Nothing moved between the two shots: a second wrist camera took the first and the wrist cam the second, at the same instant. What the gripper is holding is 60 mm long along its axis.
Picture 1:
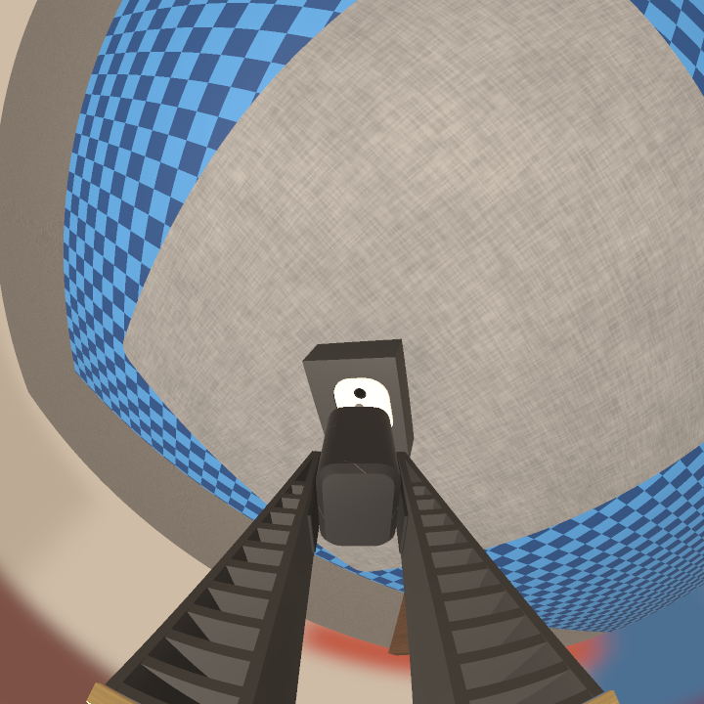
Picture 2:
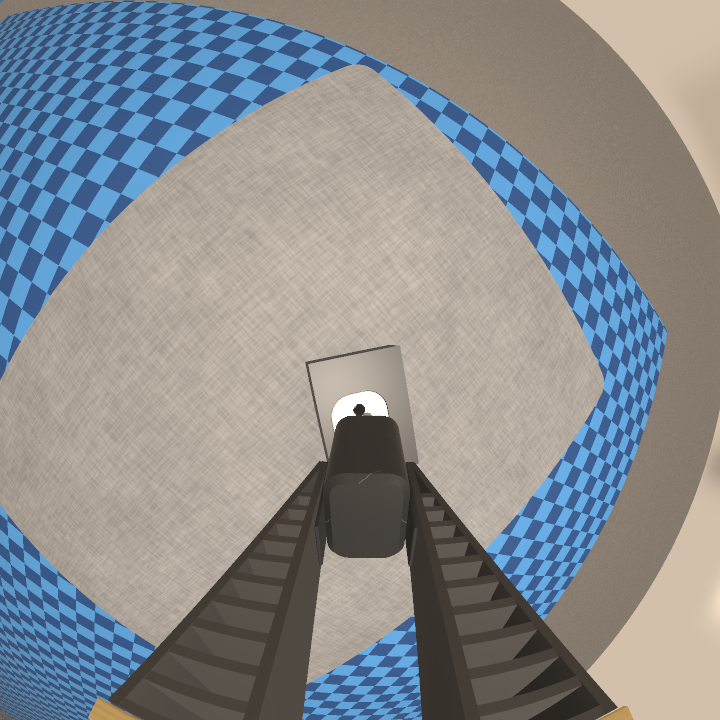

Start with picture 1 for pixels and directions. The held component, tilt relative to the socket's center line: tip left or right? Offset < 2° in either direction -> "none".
left
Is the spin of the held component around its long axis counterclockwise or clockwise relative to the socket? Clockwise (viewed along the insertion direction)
clockwise
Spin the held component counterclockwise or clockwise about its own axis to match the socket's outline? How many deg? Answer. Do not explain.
counterclockwise, 9°
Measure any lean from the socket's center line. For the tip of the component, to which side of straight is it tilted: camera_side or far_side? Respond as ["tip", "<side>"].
["tip", "far_side"]
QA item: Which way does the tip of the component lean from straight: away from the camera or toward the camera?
The tip leans 17° away from the camera.
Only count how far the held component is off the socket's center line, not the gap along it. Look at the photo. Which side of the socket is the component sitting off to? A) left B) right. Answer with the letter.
B
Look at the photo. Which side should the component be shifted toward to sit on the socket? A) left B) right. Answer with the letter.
A
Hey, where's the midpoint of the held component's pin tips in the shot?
x=358, y=425
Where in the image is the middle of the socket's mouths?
x=363, y=409
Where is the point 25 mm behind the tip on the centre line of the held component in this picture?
x=358, y=454
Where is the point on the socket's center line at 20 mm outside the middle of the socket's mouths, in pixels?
x=352, y=434
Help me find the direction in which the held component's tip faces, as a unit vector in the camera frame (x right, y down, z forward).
[0.02, -0.26, 0.97]
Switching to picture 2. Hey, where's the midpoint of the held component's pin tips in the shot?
x=367, y=434
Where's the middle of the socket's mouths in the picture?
x=362, y=427
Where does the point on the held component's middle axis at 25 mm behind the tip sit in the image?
x=366, y=463
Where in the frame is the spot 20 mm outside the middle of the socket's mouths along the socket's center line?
x=373, y=438
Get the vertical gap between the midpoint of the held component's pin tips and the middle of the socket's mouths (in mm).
13 mm
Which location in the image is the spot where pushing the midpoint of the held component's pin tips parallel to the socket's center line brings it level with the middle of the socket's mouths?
x=360, y=427
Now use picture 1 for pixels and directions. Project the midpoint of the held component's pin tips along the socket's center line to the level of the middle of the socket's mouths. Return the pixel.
x=365, y=409
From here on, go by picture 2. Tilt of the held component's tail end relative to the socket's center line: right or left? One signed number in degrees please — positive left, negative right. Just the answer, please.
15
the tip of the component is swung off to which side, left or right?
right
